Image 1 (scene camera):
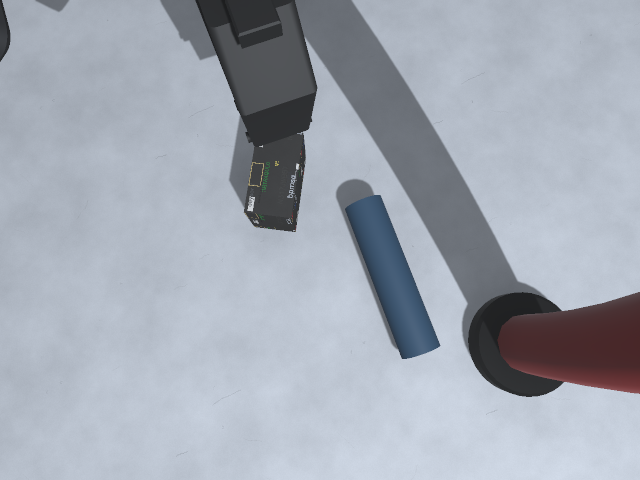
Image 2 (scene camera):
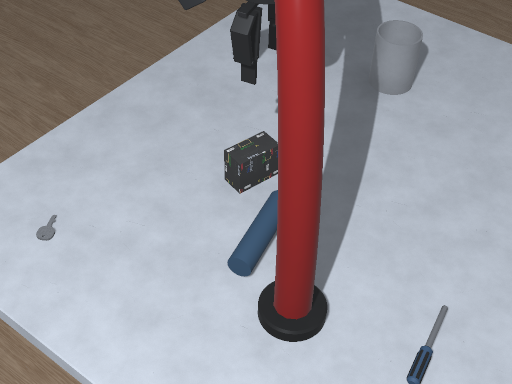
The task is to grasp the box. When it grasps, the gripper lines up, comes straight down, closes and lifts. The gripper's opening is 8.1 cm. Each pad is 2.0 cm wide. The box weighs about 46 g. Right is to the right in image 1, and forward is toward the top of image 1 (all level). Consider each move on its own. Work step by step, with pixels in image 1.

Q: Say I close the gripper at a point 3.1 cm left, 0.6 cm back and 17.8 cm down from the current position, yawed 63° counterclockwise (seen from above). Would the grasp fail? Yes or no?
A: Open fingertips: (204, 171) and (291, 182)
Their height above the table: 2.7 cm
Way in: a finger hits the box at (292, 182).
Answer: Yes

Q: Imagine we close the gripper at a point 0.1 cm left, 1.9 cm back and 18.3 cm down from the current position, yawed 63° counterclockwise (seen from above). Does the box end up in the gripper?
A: Open fingertips: (236, 186) and (323, 197)
Their height above the table: 2.2 cm
Way in: clear.
The fingers overlap it by 3.9 cm from their tips.
Width at the pads: 3.9 cm
Once gripped, the pads press on it head-on.
Weight: about 46 g
Center of mass: (277, 182), 0.6 cm horizontally from the middle of where it's gripped
The pads can hold that.
Answer: Yes.

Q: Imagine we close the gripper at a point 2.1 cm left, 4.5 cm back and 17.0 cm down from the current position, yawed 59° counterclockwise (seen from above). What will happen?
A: Open fingertips: (211, 207) and (300, 225)
Their height above the table: 3.5 cm
Way in: clear.
The fingers overlap it by 2.6 cm from their tips.
Width at the pads: 4.0 cm
Once gripped, the pads press on it head-on.
Weight: about 46 g
Center of mass: (277, 182), 3.4 cm horizontally from the middle of where it's gripped
The pads can hold that.
Answer: It's held firmly, and lifts cleanly.
